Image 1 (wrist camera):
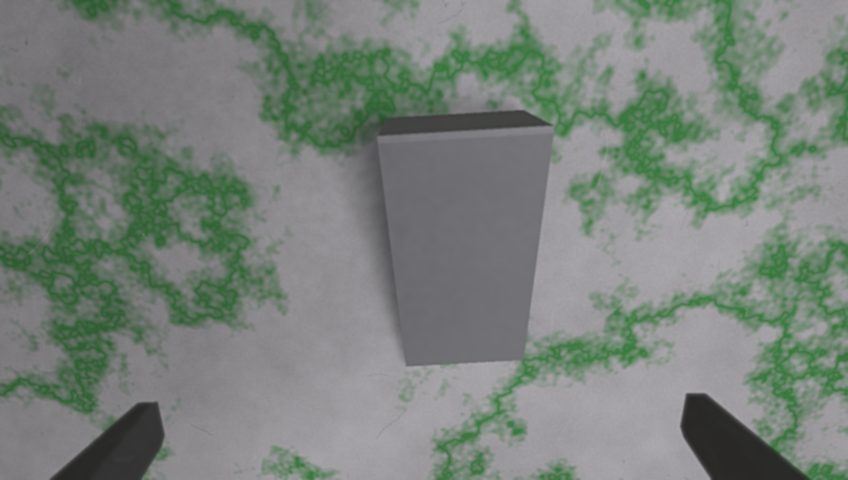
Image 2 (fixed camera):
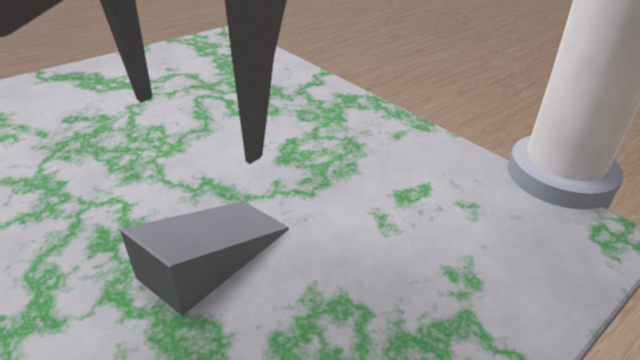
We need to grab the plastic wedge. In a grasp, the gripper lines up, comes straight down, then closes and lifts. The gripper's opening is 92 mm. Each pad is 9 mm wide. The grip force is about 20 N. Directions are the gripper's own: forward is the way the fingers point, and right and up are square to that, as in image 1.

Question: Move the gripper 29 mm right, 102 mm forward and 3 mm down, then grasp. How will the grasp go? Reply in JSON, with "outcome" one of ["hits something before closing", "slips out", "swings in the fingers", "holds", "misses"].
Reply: {"outcome": "holds"}
